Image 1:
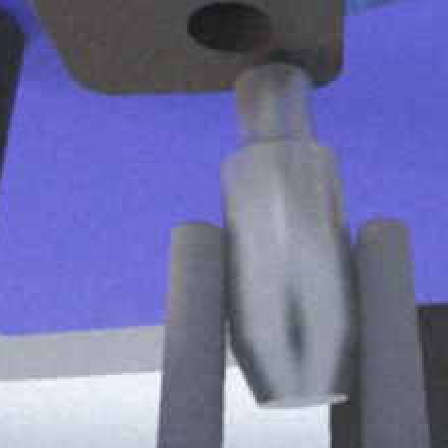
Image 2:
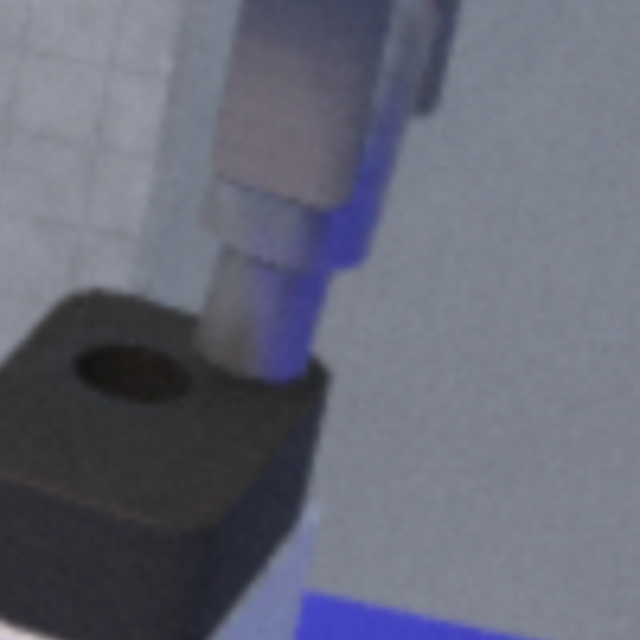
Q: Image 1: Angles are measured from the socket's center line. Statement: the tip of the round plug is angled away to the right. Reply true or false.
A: false
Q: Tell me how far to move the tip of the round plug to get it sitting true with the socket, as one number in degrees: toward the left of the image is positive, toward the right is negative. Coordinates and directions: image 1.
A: -5°
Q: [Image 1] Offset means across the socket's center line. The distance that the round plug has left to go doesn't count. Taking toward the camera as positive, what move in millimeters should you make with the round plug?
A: 8 mm
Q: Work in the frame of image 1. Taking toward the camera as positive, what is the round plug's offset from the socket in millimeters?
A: -8 mm
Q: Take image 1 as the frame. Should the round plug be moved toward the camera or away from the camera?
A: toward the camera
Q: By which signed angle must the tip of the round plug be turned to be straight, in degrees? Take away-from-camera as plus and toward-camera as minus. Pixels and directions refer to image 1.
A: +2°
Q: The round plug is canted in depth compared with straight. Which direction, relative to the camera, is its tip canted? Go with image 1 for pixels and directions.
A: Toward the camera
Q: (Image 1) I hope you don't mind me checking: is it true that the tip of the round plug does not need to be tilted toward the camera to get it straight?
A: Yes
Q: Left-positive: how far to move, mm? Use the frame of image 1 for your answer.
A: 6 mm
